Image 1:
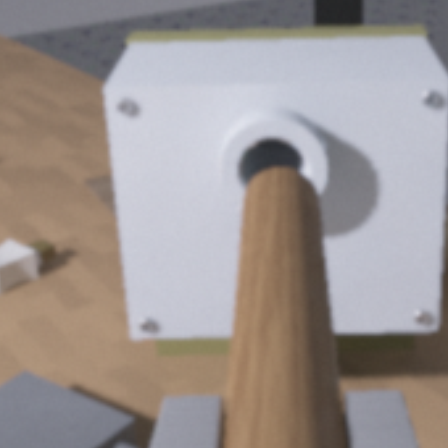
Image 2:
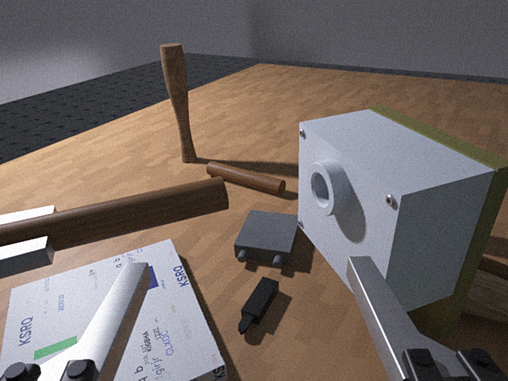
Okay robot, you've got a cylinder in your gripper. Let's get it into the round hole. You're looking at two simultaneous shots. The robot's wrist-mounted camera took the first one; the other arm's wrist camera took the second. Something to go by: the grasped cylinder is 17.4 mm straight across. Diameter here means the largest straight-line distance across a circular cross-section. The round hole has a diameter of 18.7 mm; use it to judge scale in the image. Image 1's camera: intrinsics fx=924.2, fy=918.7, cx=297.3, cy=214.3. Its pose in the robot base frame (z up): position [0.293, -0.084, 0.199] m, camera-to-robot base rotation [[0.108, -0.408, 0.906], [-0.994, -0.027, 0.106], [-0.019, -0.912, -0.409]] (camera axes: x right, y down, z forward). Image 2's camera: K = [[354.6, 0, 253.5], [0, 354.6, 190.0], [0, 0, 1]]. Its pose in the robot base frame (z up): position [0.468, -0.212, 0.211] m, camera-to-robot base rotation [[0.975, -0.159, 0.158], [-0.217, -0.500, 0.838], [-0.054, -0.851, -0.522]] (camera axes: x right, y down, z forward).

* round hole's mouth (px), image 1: (273, 170)
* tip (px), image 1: (281, 203)
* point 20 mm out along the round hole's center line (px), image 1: (273, 197)
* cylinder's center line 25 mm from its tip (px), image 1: (282, 252)
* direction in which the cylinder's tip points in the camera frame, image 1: [-0.02, -0.41, 0.91]
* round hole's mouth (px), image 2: (319, 189)
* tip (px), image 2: (223, 192)
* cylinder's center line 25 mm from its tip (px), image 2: (174, 204)
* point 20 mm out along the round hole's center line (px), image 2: (287, 197)
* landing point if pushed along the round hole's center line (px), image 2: (322, 169)
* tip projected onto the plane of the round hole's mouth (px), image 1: (280, 123)
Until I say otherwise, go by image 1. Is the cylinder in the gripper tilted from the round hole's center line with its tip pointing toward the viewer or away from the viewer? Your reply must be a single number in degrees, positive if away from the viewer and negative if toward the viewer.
0
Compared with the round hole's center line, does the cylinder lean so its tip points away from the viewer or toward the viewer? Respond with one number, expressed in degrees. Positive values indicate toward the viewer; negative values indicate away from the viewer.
0
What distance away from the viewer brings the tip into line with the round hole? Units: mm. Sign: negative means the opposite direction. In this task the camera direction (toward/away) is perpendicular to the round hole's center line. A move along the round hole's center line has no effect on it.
14
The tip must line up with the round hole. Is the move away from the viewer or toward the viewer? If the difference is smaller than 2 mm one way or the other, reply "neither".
away
